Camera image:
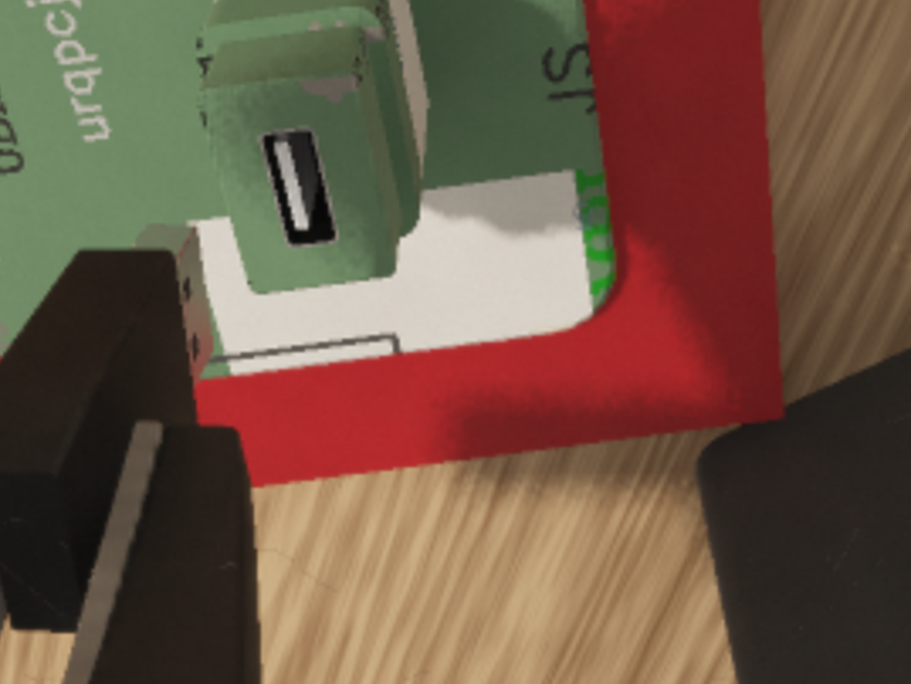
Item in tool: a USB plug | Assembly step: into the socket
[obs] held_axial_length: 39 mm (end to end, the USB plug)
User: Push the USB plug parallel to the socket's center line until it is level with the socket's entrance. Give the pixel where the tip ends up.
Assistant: (222, 161)

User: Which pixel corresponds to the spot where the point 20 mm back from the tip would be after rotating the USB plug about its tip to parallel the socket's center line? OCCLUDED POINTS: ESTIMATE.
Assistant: (137, 418)

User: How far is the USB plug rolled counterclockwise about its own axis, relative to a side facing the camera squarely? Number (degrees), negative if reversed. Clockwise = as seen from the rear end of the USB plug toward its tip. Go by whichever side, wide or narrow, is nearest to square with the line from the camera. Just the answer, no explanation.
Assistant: 32

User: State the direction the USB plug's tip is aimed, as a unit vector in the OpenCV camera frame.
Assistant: [0.02, -0.50, 0.87]

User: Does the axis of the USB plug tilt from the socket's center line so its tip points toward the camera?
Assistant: no

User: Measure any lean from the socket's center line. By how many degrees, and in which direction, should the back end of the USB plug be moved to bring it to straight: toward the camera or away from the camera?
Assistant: 2°, away from the camera

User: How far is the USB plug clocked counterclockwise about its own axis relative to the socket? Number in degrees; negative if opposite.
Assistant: -7

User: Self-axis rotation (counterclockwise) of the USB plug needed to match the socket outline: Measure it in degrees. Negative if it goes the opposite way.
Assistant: 7

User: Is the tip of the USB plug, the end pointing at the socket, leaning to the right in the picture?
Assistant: Yes

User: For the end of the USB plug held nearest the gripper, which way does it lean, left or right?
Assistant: left

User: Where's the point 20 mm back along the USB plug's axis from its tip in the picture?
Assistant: (115, 406)

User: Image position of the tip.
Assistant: (180, 287)

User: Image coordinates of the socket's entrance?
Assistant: (299, 188)
